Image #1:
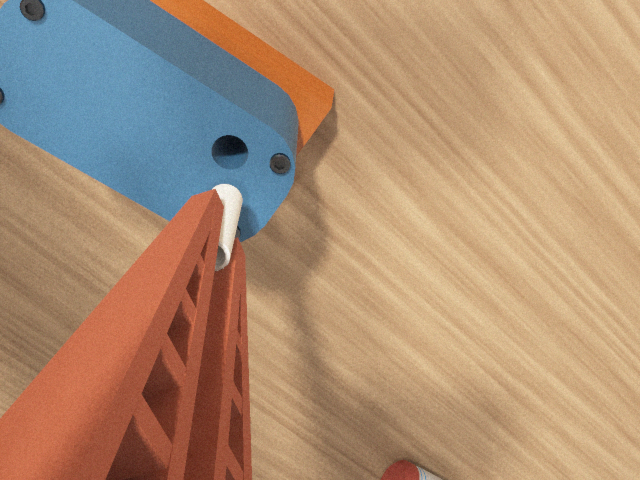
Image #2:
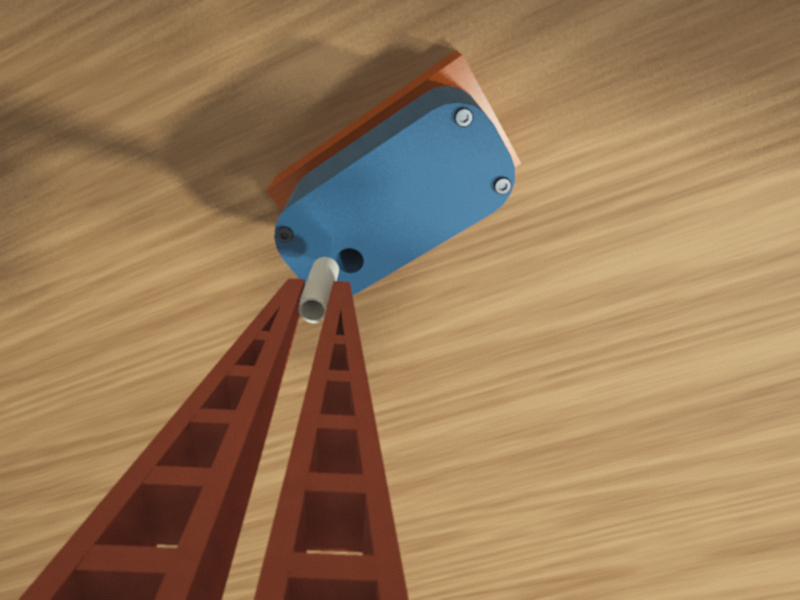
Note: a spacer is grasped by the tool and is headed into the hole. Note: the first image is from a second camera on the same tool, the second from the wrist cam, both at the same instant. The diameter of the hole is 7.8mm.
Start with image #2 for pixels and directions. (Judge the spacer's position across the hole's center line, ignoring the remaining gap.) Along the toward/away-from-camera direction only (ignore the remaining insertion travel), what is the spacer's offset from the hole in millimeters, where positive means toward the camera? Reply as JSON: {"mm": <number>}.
{"mm": 1.0}
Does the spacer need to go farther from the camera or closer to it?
Farther from the camera, by 1.0 mm.
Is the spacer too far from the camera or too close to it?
Too close to the camera, by 1.0 mm.
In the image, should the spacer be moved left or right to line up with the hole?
Right
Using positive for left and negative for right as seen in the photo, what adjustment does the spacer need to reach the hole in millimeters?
-5.9 mm
